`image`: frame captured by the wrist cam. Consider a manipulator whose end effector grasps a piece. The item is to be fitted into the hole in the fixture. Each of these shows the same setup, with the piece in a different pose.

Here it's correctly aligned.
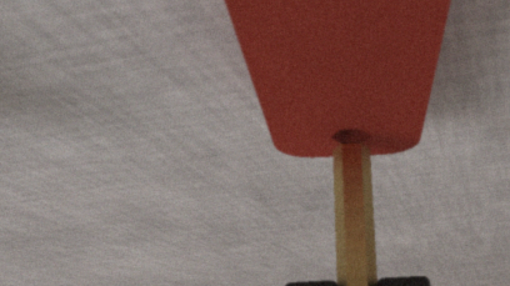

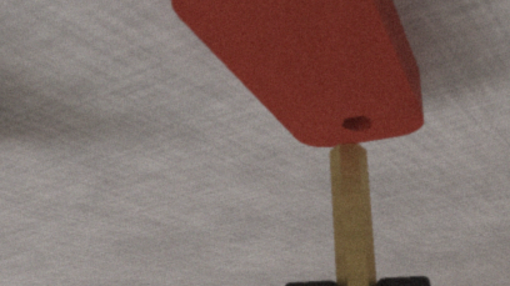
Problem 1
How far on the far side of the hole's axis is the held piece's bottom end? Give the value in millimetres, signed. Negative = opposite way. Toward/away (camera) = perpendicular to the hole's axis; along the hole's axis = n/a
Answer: -10.5
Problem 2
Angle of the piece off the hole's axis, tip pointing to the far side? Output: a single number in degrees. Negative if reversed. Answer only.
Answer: 1
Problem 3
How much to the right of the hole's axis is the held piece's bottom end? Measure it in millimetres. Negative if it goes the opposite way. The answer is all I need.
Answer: -2.4
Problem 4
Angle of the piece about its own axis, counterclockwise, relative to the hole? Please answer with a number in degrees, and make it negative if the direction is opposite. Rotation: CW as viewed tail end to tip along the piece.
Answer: -19
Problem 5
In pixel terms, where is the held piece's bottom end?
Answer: (347, 148)
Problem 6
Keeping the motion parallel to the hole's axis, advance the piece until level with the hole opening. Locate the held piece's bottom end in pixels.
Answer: (345, 101)

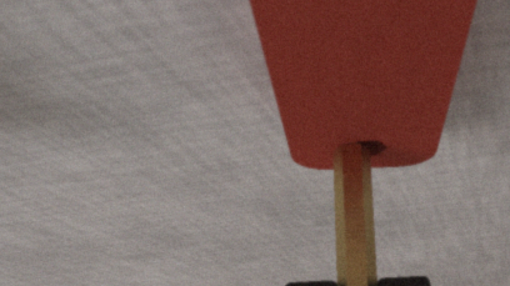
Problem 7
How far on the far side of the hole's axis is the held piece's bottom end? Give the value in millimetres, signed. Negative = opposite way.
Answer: -0.3
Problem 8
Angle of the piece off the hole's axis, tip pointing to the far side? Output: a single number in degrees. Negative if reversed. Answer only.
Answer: 0
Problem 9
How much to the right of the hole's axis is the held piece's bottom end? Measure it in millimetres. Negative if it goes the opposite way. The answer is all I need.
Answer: -3.3
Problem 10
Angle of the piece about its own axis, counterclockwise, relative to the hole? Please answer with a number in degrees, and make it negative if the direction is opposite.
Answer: 0
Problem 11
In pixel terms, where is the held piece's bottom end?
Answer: (351, 149)
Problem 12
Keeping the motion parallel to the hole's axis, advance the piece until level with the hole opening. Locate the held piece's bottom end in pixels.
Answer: (351, 148)

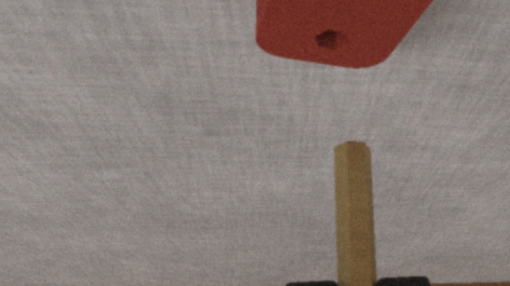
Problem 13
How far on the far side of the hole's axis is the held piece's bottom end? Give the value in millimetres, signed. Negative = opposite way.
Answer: -2.0
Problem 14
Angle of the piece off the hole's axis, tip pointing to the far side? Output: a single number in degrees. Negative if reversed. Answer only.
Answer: 0
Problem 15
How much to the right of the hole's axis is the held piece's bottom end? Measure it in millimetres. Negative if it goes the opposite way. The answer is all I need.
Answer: 3.3
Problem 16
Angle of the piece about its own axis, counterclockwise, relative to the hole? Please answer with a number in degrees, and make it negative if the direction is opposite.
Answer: 7
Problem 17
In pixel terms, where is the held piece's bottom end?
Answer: (352, 146)
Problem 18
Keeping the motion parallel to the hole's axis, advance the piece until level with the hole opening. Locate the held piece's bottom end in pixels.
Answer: (348, 34)

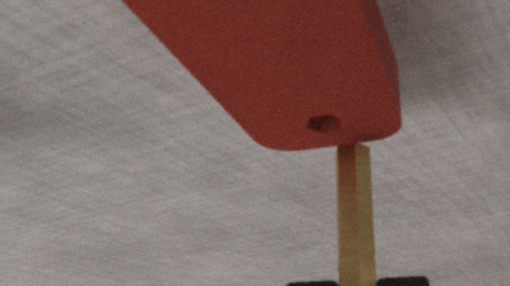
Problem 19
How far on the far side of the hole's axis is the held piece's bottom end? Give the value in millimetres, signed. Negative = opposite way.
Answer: 6.3
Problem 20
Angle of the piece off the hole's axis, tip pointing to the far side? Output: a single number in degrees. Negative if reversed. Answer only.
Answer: 0
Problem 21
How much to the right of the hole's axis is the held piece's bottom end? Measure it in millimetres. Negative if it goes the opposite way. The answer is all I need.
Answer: 4.9
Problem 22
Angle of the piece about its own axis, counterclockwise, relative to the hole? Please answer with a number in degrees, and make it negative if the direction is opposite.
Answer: 9
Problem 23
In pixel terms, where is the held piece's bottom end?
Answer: (352, 149)
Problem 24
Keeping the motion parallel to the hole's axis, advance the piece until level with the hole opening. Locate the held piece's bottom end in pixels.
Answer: (351, 138)

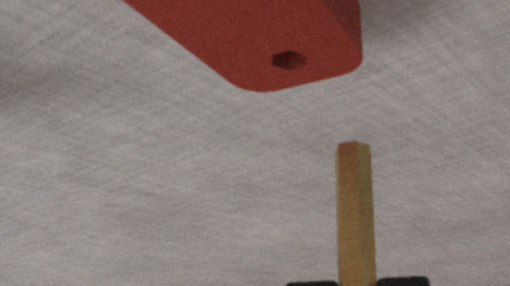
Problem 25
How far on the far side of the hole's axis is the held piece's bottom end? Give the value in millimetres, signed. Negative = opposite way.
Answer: 2.2
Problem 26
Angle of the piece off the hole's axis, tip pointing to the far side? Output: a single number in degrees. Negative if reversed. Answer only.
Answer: 0
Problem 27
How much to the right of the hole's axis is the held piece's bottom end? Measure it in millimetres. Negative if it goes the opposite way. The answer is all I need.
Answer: 11.7
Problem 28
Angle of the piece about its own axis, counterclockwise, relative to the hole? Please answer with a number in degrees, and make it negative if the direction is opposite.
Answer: -4
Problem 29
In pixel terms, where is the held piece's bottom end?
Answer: (352, 146)
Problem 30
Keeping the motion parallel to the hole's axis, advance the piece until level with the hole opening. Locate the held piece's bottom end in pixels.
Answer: (348, 65)

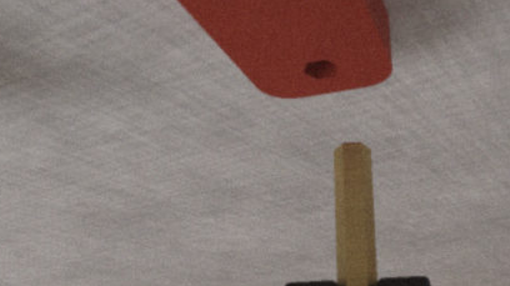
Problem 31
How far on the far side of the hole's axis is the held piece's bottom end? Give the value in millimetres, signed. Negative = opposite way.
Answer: 0.6
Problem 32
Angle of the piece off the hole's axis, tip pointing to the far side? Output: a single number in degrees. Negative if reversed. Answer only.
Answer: 1
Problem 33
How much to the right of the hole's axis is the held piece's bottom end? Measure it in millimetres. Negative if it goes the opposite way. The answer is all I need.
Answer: 5.5
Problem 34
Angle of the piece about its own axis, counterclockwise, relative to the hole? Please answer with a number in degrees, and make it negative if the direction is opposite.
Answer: -15
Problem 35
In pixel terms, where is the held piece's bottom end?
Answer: (352, 147)
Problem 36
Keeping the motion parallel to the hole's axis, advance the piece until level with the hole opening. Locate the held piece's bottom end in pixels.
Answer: (348, 70)
